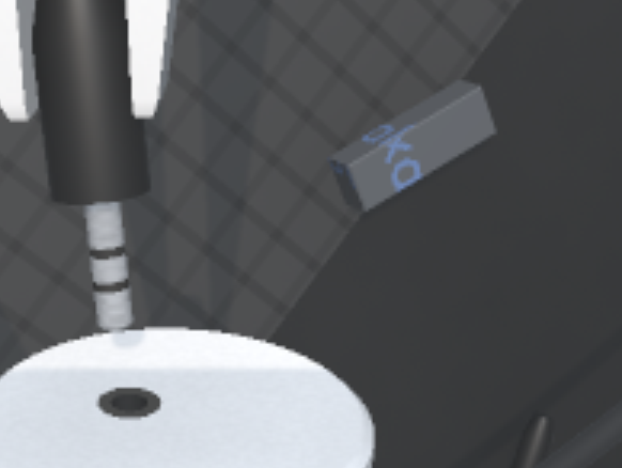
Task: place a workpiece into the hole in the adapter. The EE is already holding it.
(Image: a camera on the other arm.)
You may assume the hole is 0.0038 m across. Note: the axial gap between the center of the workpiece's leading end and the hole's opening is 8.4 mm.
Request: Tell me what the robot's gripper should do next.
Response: Swing the workpiece's back end 6 degrees to the right and 9 degrees nearer to the camera, pivoting on its tip. Move the workpiece 0.14 cm to the right. Then guide it straight in.
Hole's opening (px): [129, 402]
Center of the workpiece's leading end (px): [116, 328]
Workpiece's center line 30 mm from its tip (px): [82, 29]
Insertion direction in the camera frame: [-0.02, 0.91, 0.42]
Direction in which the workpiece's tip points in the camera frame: [0.10, 0.96, 0.28]
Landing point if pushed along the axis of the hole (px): [115, 401]
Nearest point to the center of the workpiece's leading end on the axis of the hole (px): [130, 329]
